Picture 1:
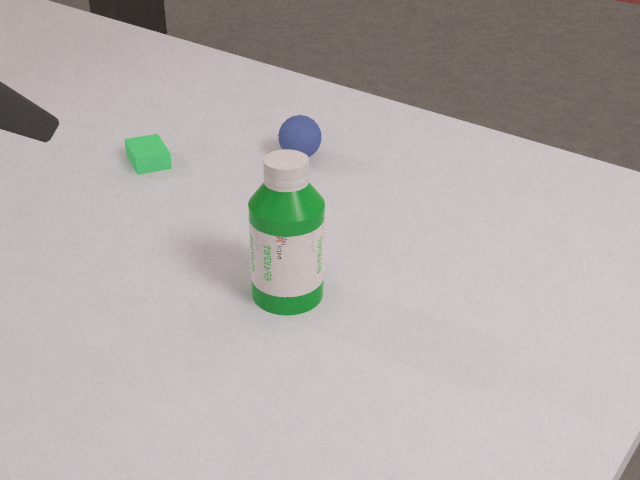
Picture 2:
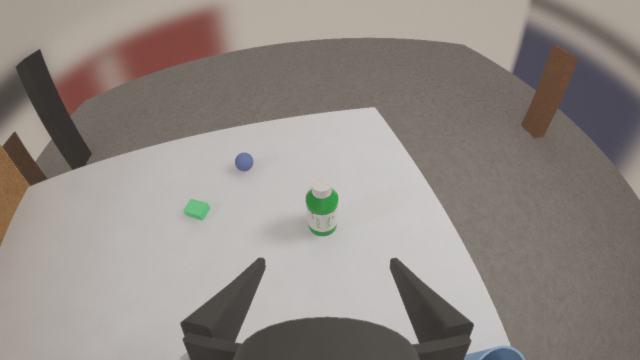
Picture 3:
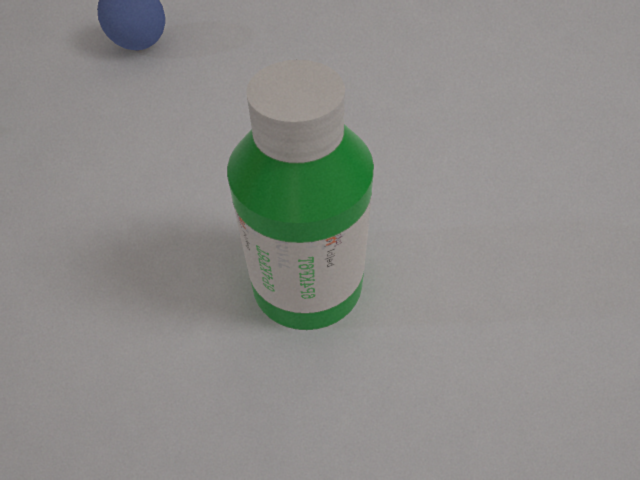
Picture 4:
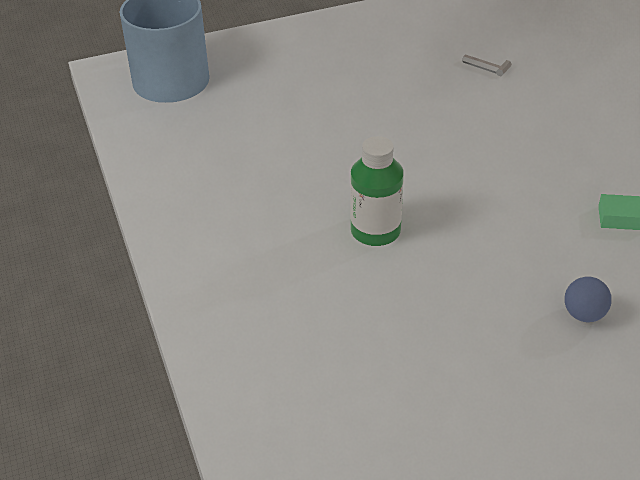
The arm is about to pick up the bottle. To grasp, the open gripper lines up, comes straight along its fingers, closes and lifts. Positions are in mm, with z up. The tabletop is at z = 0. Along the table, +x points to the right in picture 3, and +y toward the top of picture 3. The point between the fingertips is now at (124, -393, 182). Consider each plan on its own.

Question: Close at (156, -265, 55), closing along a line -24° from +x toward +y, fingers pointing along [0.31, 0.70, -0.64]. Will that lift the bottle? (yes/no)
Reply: no

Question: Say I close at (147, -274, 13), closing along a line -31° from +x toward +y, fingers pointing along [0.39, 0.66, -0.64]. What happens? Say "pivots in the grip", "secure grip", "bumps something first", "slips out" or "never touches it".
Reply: never touches it

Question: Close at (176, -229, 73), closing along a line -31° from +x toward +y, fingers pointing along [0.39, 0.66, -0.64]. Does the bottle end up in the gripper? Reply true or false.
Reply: true

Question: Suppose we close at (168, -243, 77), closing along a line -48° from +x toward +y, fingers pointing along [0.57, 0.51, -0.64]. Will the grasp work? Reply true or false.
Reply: true

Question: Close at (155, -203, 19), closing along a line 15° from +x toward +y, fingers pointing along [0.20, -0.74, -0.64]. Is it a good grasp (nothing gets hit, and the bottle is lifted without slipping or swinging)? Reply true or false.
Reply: false

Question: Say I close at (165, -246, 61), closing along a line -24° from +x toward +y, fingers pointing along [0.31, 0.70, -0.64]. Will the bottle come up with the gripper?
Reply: Yes

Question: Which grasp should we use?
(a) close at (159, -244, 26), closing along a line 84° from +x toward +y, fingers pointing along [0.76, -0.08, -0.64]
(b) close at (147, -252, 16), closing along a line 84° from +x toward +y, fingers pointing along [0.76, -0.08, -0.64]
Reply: (a)

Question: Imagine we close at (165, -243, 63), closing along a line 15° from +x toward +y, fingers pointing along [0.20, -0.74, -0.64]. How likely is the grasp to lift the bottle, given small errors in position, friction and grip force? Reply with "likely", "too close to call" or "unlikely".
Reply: likely

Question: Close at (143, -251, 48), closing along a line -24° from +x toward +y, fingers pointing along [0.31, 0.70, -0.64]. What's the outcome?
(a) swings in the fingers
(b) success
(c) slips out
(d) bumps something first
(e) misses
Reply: c

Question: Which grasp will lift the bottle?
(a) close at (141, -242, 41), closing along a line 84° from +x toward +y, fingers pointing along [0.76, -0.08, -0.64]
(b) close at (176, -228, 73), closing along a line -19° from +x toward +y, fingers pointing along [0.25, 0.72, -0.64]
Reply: (b)
